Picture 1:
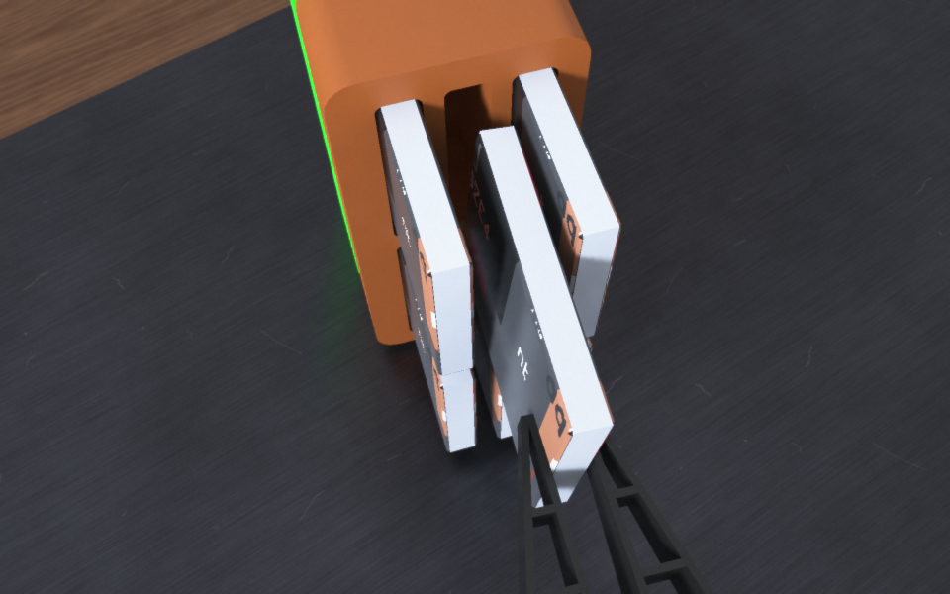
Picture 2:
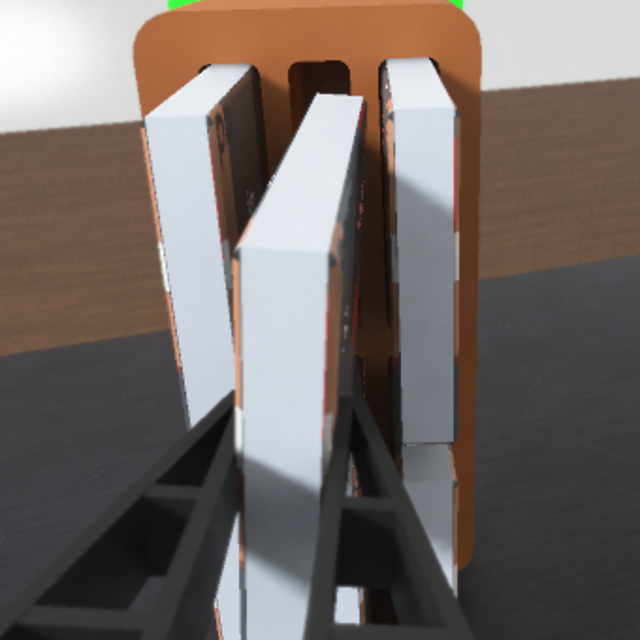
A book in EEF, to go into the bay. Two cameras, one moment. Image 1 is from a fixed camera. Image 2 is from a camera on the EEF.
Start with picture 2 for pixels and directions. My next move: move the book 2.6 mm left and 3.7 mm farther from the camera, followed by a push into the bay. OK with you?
Not yet. That move goes the wrong way. Roll the book 5° counterclockwise, as seen from its rear end. Shift the book 2.6 mm left and 3.7 mm closer to the camera. Then guide it straight in.
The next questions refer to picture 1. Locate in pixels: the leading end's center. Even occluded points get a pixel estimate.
(485, 195)
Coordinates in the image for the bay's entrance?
(469, 159)
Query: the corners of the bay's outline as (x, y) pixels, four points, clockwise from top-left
(443, 92), (491, 81), (490, 213), (451, 223)
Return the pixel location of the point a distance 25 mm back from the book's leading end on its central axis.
(508, 268)
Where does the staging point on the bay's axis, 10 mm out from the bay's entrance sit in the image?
(479, 186)
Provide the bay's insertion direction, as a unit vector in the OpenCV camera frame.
[-0.28, -0.84, 0.46]
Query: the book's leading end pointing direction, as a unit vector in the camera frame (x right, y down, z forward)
[-0.24, -0.86, 0.45]
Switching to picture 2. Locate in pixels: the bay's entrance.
(327, 206)
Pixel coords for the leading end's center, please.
(335, 239)
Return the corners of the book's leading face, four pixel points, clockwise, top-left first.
(316, 95), (364, 98), (351, 364), (309, 361)
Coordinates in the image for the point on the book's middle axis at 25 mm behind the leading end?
(324, 286)
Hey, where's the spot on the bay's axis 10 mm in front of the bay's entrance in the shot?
(325, 220)
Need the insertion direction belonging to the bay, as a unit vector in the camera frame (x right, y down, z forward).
[-0.03, -0.41, 0.91]
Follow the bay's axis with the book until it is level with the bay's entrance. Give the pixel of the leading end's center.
(336, 224)
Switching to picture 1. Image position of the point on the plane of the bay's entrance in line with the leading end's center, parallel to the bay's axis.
(475, 166)
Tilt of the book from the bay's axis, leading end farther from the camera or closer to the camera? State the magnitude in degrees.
1° closer
